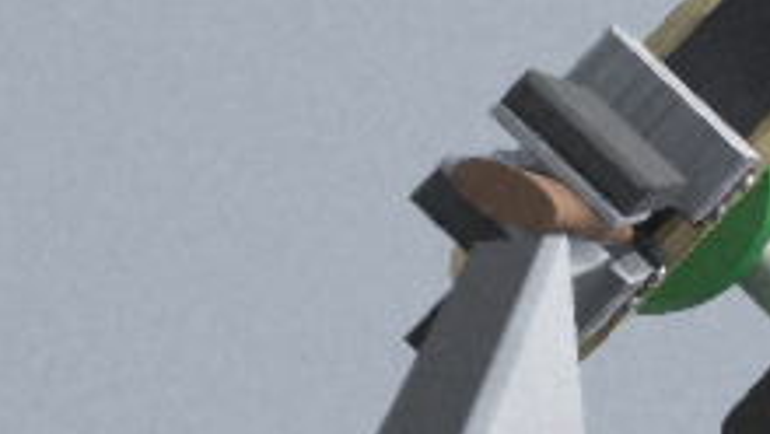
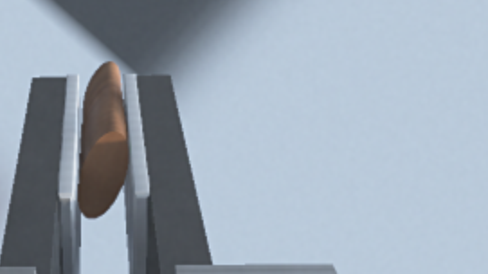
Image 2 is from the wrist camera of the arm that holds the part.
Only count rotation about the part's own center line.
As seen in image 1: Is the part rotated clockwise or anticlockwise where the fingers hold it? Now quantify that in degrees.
18° anticlockwise
